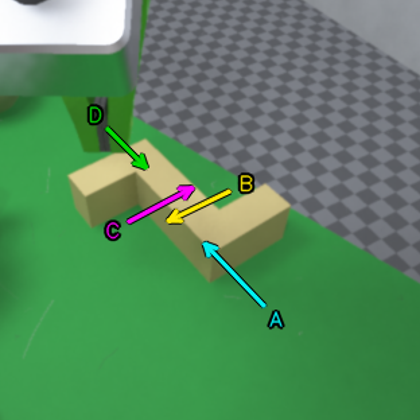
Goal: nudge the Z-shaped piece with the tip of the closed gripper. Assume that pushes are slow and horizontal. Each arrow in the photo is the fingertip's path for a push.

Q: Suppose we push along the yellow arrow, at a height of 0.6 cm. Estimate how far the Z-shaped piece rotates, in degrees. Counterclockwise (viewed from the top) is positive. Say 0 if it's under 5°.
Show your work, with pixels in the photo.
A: The push goes from (229, 191) to (169, 220).
In the photo, it goes mostly left.
The center of mass is at (175, 206). Projected to the push's height, it's at (175, 216).
The push's line passes through the center of mass.
Pushing left, through the center of mass, slides it with almost no turn.
Answer: 0
